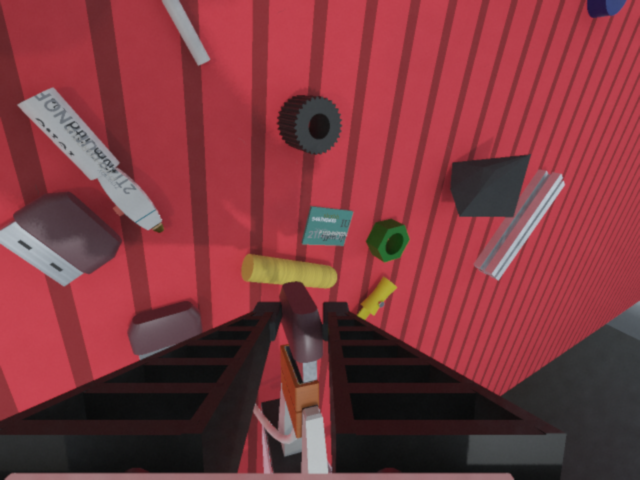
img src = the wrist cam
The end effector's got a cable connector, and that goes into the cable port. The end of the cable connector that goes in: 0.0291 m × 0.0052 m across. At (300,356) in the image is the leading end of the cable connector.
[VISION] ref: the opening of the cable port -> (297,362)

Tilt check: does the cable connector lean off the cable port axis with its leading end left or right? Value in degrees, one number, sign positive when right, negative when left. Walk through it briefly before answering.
Leading end at (300,356)
20 mm back along its center line: (299,312)
If it were straight, that would be at (300,310)
The difference has a component of 1.0 px left
At about 2.57 px/mm, that's 1.0 / 2.57 = 0.4 mm
Its back end leans asin(0.4 / 20) = 1° that way, so its leading end points right
Final answer: 1
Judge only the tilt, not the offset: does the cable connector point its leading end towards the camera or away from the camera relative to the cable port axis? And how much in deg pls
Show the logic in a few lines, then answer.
If it were straight, the cable connector would be seen about 58° from end-on
It's seen about 52° from end-on
Its back end leans 58 - 52 = 6° towards the camera, so its leading end points away from the camera
Final answer: away, 6°
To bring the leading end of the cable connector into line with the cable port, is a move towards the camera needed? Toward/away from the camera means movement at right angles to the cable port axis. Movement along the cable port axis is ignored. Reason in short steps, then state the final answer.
Leading end at (300,356), cable port at (297,362)
Gap along the axis ≈ 10.1 mm
Pushed straight in, it lands at (301,378)
Its miss has a component of 16.4 px towards the camera
Scale that way ≈ 1.41 px/mm
Offset = 16.4 / 1.41 = 11.6 mm
Final answer: no
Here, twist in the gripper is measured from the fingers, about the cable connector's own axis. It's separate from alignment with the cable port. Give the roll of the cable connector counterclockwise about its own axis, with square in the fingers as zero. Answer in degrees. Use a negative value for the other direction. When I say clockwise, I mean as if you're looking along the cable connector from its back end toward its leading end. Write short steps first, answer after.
Across its leading end, its midline runs from (294,357) to (307,354)
Square in the fingers, that would run from (294,356) to (307,356)
So it's rolled about 18° counterclockwise
Final answer: 18
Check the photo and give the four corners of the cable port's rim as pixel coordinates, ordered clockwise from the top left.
(284,346), (296,344), (313,381), (299,384)
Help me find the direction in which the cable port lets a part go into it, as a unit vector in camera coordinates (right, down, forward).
[0.00, 0.98, 0.19]
